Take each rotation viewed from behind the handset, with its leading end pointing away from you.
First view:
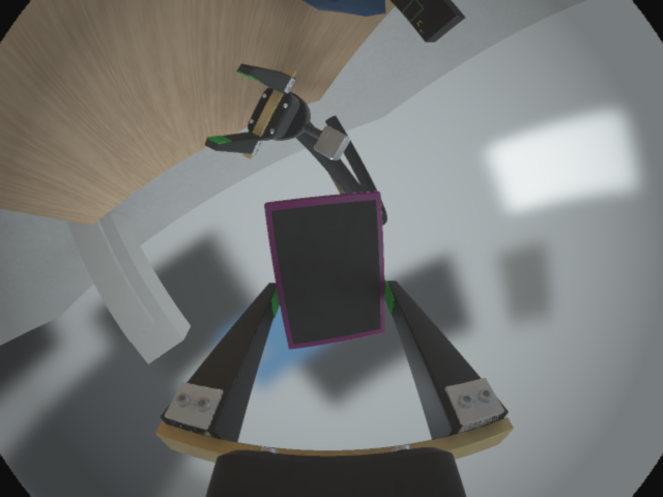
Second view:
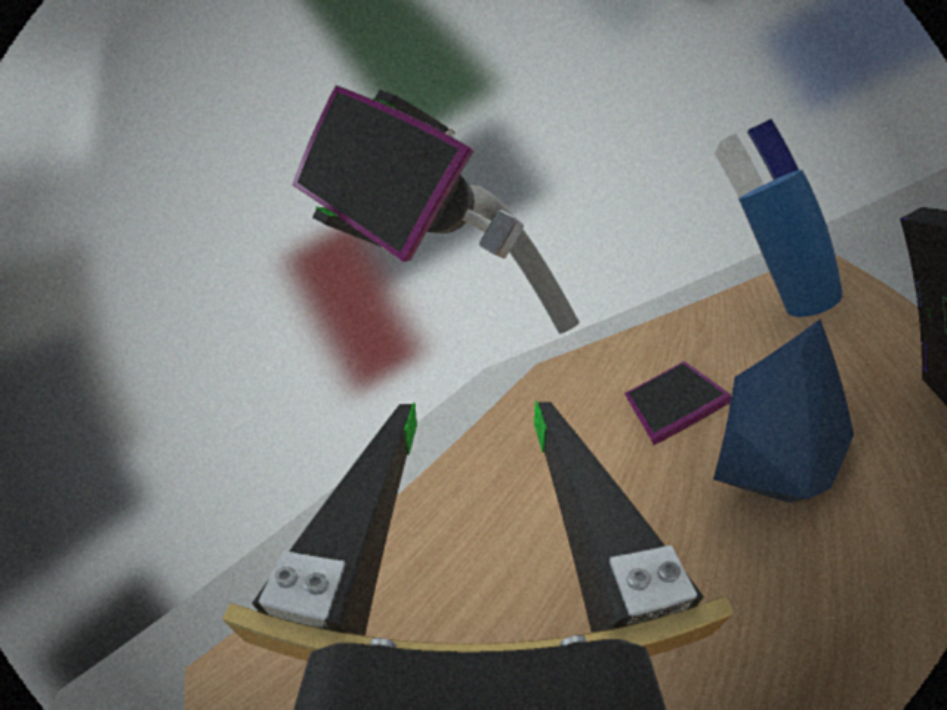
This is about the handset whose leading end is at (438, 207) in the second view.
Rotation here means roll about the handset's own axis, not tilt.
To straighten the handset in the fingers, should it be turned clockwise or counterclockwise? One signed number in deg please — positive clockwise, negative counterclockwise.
-10
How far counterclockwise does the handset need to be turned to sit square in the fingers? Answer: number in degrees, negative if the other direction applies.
10
